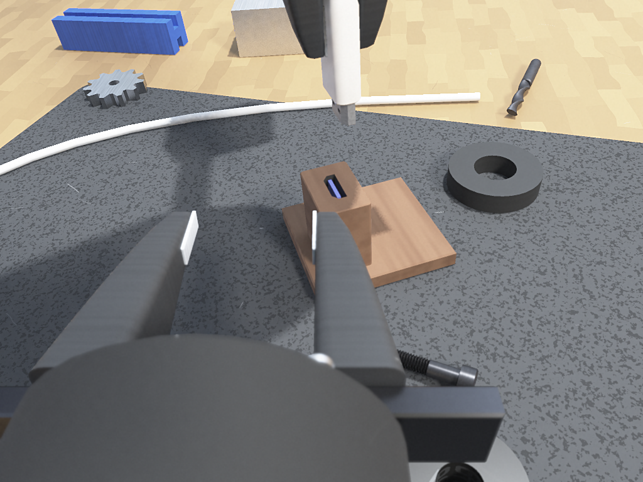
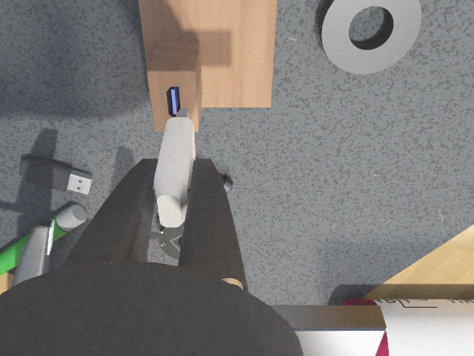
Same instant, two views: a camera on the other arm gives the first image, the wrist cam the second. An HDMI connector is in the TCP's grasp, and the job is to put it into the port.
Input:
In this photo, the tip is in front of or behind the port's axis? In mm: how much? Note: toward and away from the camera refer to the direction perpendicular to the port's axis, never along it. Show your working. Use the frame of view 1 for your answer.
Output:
View 1: tip at (342, 116), port at (334, 186)
View 2: tip at (183, 125), port at (173, 103)
Let g be the gap along the axis, d the offset away from view 1's camera, and s the offset to the right in view 1
s ≈ 4.8 mm
In view 1 it looks 24.3 mm out along the axis: 0.79 g + 0.62 d - 0.01 s = 24.3
In view 2 it looks 6.8 mm out along the axis: 0.5 g - 0.87 d + 0.03 s = 6.8
Solving: g = 25.4 mm, d = 6.9 mm
Final answer: 6.9 mm behind
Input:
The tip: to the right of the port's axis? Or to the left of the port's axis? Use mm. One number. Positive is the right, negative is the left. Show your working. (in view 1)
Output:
Tip at (342, 116), port at (334, 186)
Gap along the axis ≈ 25.5 mm
Pushed straight in, it lands at (346, 174)
Its miss has a component of 12.7 px to the right
Scale that way ≈ 2.64 px/mm
Offset = 12.7 / 2.64 = 4.8 mm
Final answer: 4.8
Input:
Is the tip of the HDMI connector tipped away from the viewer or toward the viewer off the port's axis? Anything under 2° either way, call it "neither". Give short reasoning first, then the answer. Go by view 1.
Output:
If it were straight, the HDMI connector would be seen about 59° from end-on
It's seen about 59° from end-on
Its back end leans 59 - 59 = 0°
Final answer: neither
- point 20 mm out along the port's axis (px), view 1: (330, 141)
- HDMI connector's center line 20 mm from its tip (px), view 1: (339, 61)
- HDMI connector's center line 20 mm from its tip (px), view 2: (178, 158)
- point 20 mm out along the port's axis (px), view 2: (168, 129)
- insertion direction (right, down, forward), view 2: [0.00, -0.63, 0.77]
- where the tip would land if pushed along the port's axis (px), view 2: (189, 91)
